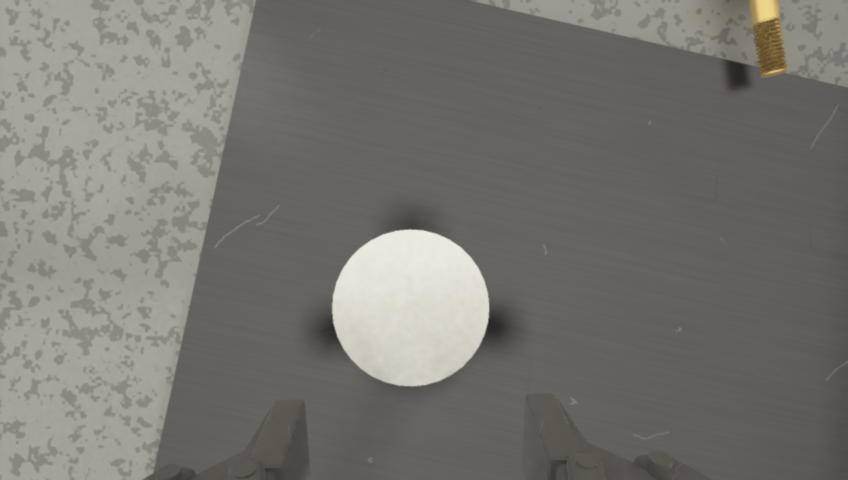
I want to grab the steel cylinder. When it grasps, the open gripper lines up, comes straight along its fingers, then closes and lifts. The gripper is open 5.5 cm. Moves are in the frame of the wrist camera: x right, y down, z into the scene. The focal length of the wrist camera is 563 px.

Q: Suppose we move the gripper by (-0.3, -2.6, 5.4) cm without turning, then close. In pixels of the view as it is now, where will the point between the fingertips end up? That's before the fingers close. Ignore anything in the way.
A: (410, 308)

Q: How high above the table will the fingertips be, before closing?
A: 3.9 cm

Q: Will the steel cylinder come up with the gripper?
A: Yes.
